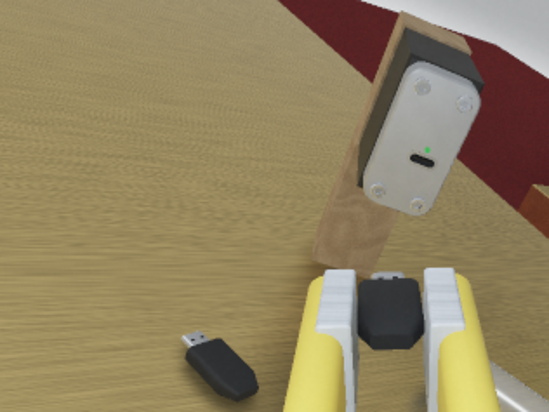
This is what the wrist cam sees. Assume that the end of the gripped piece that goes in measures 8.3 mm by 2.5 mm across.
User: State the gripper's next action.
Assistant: Swing the gripped piece's back end 5° to the far side, pivoting on its tip. Twist it 23° clockwise, as seen from its back end. Move the gripped piece 13.1 mm right and 3.1 mm to the near side. Then slide it straight in.
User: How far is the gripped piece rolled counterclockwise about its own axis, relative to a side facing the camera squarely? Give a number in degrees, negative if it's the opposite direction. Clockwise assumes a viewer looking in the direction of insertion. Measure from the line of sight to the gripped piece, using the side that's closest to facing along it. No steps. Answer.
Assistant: -2
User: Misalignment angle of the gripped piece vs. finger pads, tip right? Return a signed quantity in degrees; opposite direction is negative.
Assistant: -1
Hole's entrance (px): [422, 160]
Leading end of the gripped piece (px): [387, 276]
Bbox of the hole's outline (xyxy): [410, 153, 434, 167]
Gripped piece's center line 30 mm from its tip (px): [391, 339]
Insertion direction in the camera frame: [-0.03, -0.54, 0.84]
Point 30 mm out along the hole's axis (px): [428, 198]
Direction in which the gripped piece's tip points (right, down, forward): [-0.04, -0.46, 0.89]
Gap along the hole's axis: 66.7 mm
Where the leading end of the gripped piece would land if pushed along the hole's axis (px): [384, 173]
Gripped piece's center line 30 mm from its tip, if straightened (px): [390, 349]
